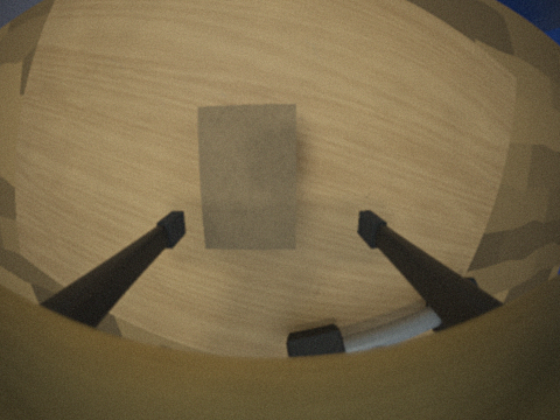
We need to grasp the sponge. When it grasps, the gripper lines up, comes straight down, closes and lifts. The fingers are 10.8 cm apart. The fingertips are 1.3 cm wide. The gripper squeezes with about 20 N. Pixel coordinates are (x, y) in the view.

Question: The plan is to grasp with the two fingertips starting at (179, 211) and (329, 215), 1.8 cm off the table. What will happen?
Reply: It's held firmly, and lifts cleanly.
